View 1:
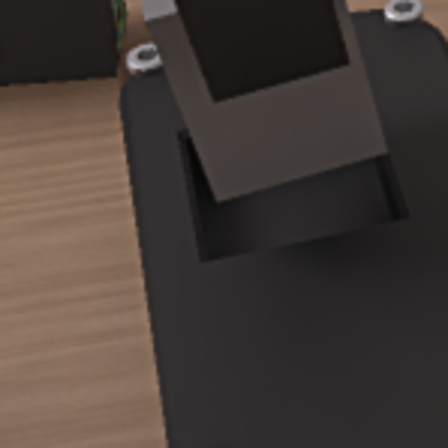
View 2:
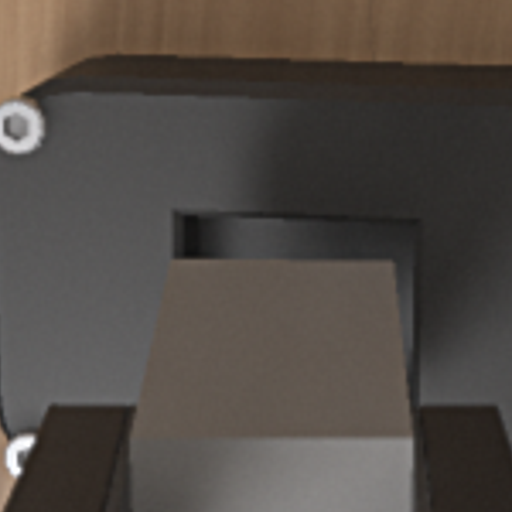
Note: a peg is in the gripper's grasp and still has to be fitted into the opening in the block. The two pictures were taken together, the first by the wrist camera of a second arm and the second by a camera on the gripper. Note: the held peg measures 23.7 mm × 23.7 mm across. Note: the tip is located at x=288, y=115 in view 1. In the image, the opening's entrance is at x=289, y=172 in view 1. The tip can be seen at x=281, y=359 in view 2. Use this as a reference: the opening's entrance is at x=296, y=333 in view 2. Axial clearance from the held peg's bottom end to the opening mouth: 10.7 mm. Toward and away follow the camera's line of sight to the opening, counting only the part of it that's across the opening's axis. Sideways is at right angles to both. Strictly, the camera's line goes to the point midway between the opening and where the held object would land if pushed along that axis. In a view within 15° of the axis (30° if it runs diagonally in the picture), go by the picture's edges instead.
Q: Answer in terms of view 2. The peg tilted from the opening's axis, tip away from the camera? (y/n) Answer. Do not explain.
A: no
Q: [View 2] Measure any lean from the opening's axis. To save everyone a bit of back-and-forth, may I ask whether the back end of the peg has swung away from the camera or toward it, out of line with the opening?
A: Away
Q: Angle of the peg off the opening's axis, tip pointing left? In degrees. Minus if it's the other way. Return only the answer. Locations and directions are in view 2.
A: 10
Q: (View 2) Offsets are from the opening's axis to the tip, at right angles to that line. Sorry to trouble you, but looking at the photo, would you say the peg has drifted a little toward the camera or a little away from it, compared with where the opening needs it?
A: toward
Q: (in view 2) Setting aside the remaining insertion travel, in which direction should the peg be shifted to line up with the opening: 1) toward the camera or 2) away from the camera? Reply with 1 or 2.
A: 2
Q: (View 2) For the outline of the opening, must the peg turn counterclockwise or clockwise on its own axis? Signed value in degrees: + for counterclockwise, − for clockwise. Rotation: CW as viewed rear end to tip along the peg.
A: 1
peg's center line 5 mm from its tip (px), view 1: x=280, y=91
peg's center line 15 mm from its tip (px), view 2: x=278, y=431
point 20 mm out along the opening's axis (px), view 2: x=267, y=400
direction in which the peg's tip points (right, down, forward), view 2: [-0.04, -0.34, 0.94]
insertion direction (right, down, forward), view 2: [0.09, -0.21, 0.97]
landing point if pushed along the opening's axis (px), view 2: x=296, y=325
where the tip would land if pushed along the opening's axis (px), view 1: x=296, y=171
